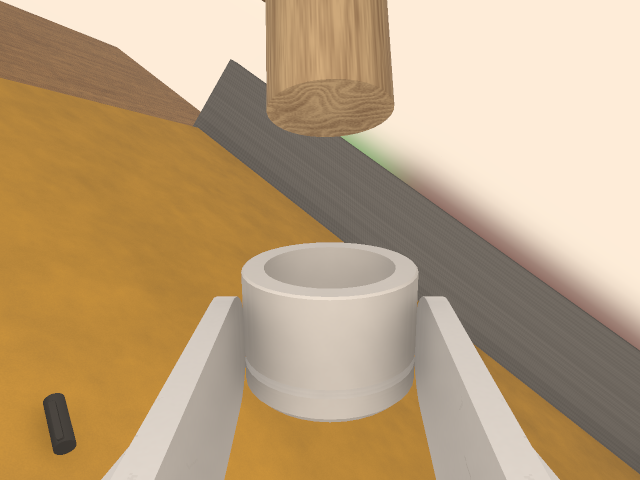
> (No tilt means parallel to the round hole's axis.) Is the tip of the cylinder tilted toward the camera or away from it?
toward

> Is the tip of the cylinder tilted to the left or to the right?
The tip is tilted to the right.

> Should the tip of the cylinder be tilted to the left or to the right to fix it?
The tip should be tilted to the left.
